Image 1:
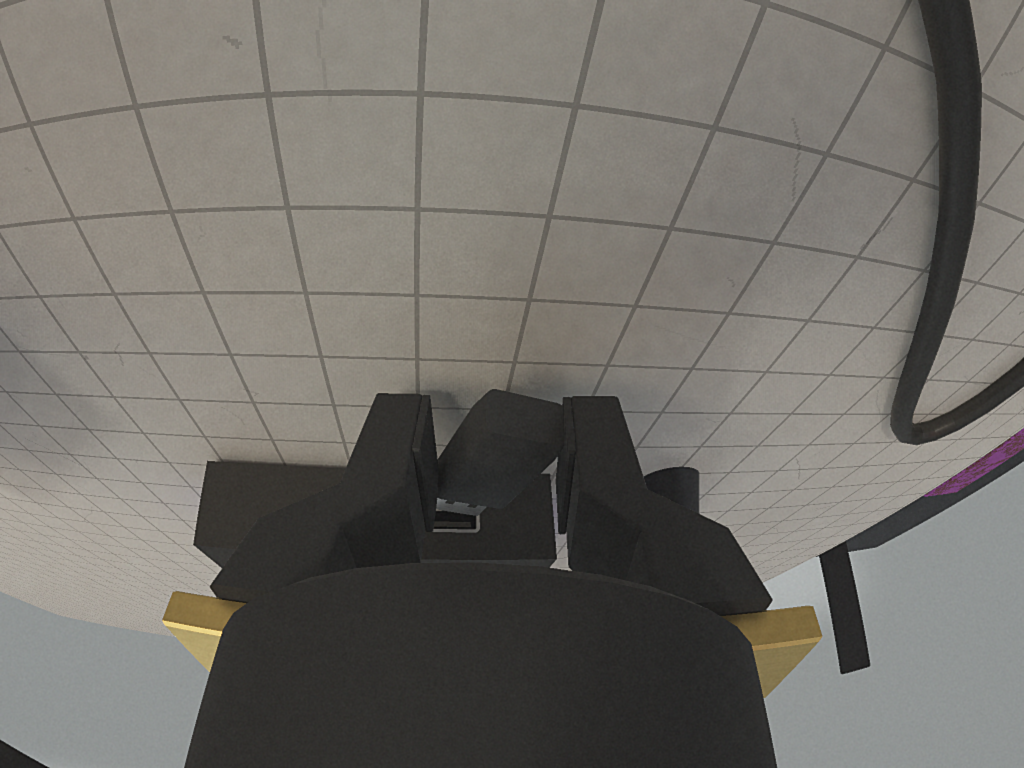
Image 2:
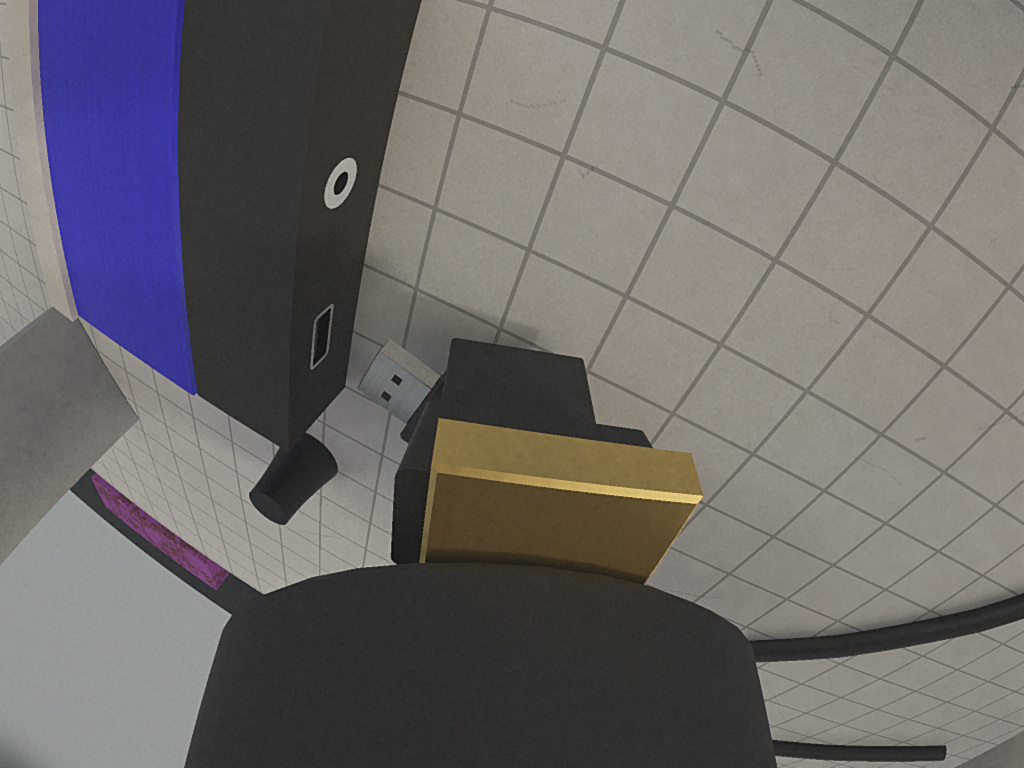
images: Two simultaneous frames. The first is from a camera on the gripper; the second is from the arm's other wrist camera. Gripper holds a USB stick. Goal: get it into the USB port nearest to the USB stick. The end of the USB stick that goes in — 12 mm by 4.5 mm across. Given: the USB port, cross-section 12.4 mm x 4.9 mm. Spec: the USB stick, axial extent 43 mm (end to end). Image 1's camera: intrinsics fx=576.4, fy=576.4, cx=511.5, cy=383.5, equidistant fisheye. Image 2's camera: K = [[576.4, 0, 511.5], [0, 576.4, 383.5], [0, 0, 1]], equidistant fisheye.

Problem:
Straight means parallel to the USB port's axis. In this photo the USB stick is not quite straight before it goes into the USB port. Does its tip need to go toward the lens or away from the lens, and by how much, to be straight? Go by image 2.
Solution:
Away from the lens, 11°
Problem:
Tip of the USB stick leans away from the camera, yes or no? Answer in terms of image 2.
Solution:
No
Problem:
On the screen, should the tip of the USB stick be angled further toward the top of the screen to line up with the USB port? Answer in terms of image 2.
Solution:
No
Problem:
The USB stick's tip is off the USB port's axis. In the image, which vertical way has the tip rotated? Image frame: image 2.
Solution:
Up
